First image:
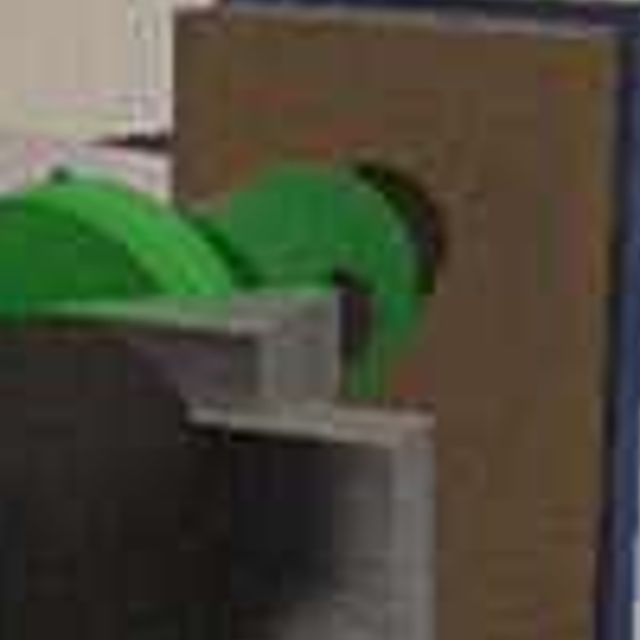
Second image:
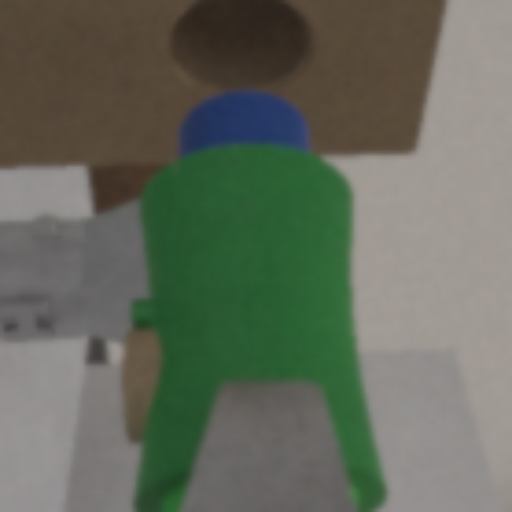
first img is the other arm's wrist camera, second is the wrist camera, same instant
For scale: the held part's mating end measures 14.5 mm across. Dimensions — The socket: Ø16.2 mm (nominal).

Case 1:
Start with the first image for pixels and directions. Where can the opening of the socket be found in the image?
[374, 242]
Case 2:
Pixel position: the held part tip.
[351, 259]
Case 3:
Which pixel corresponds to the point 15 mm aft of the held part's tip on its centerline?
[291, 284]
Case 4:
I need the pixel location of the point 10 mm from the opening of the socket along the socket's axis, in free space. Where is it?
[336, 257]
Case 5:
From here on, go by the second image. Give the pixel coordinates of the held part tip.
[243, 131]
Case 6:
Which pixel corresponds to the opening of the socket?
[239, 48]
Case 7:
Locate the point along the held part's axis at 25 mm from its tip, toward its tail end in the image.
[252, 330]
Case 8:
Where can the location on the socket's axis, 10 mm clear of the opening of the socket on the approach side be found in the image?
[242, 115]
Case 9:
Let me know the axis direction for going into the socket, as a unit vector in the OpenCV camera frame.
[-0.05, -0.85, 0.53]
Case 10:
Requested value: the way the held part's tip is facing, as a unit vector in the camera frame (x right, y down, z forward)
[-0.05, -0.85, 0.53]
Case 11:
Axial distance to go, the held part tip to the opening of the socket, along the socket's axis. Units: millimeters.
11 mm
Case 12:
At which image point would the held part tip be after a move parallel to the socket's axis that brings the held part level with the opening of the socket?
[240, 60]
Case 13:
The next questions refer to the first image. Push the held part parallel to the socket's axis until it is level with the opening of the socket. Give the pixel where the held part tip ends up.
[391, 243]
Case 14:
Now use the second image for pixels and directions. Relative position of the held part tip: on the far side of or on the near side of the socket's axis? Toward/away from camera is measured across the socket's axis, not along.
Far side
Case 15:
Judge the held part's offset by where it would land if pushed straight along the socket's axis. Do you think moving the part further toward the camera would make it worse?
No
